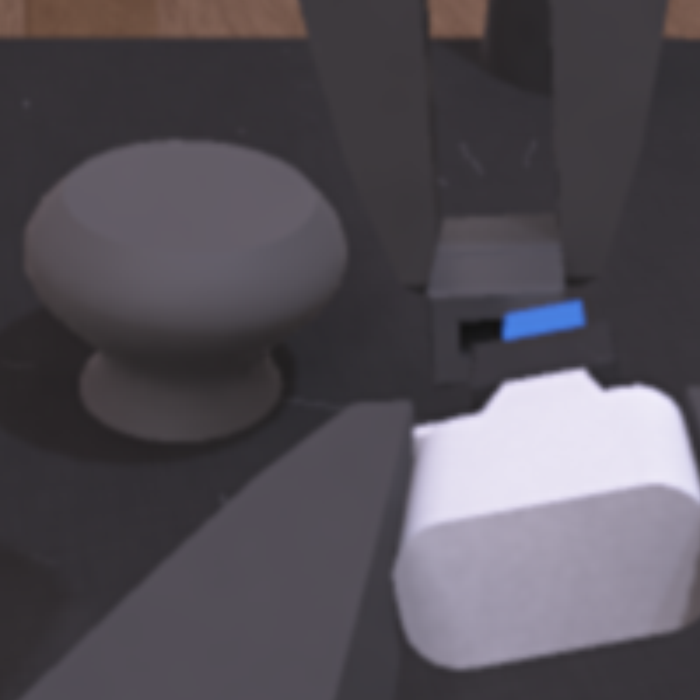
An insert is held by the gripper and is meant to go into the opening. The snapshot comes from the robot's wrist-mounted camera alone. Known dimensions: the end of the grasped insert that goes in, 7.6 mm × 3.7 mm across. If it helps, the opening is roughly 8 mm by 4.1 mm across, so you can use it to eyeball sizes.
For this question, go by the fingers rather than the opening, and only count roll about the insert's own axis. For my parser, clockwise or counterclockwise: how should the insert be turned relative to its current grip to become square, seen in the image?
clockwise
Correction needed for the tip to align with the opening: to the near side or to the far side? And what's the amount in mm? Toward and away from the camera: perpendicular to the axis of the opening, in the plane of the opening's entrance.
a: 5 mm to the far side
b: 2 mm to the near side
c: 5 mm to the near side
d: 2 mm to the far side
d
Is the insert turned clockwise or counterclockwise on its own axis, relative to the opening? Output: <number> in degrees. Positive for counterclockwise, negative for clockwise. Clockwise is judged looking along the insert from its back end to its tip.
8
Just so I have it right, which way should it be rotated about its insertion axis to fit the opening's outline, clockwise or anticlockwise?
Clockwise
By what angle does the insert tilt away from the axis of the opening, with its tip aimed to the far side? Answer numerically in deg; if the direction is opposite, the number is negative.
0
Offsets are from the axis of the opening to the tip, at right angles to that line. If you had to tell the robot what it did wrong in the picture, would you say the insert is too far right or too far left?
I'd say it's too far right.
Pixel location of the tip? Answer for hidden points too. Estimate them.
[546, 324]
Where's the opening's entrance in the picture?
[498, 337]
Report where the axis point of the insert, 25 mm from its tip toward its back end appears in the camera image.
[550, 414]
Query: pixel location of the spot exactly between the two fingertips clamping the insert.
[551, 451]
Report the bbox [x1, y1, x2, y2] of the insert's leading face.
[505, 300, 586, 348]
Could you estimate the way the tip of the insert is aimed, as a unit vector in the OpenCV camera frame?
[-0.03, -0.17, 0.99]
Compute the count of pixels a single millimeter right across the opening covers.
9.9
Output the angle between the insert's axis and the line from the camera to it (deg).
18°
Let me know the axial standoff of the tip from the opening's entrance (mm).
1 mm
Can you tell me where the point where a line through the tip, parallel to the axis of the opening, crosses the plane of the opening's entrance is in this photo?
[545, 322]
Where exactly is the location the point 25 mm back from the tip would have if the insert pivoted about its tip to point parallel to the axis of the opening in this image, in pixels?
[550, 414]
